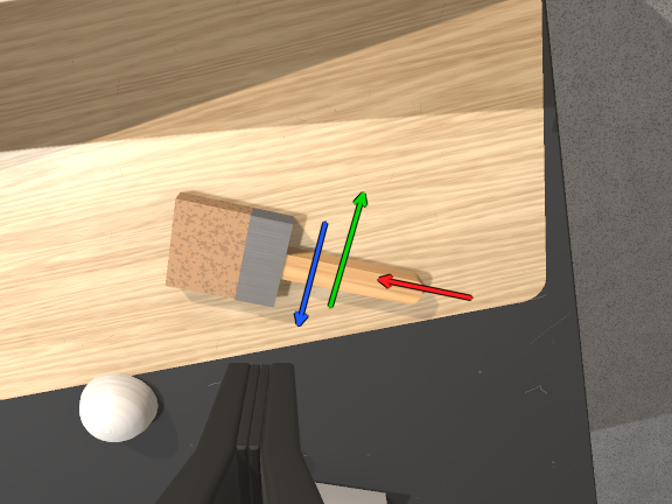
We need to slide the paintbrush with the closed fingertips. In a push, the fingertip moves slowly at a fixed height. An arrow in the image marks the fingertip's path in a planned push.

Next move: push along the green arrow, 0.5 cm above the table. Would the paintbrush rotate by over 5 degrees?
Yes
